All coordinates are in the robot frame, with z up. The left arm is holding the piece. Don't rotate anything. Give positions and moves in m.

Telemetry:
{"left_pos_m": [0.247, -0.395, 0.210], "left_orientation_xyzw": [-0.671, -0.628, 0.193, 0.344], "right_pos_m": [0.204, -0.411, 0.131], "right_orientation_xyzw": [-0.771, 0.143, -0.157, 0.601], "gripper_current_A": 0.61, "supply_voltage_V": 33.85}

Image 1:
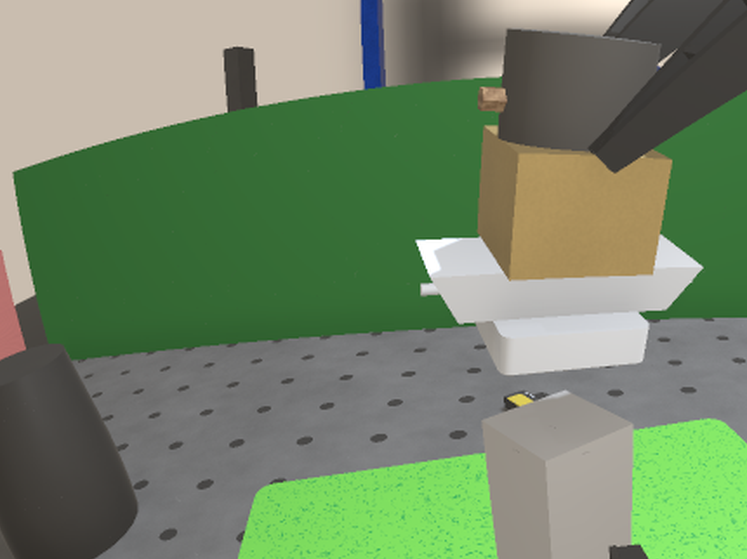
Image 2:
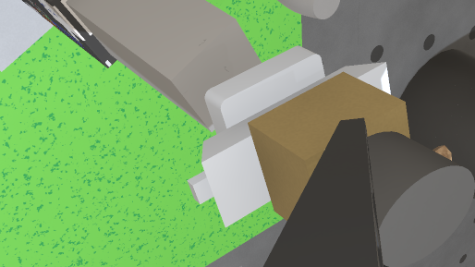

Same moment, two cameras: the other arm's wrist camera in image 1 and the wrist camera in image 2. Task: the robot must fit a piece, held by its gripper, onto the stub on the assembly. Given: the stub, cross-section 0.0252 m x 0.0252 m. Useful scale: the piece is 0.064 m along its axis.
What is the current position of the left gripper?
[0.247, -0.395, 0.210]
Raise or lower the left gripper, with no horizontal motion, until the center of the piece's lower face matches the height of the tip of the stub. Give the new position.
[0.247, -0.395, 0.189]
